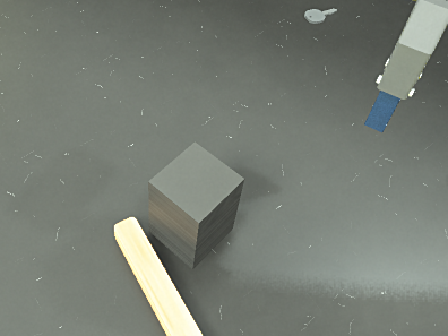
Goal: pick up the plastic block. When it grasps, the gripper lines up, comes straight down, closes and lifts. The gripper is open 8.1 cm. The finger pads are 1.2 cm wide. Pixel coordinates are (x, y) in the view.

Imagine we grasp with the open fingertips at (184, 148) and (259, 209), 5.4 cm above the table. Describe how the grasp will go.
It's held firmly, and lifts cleanly.
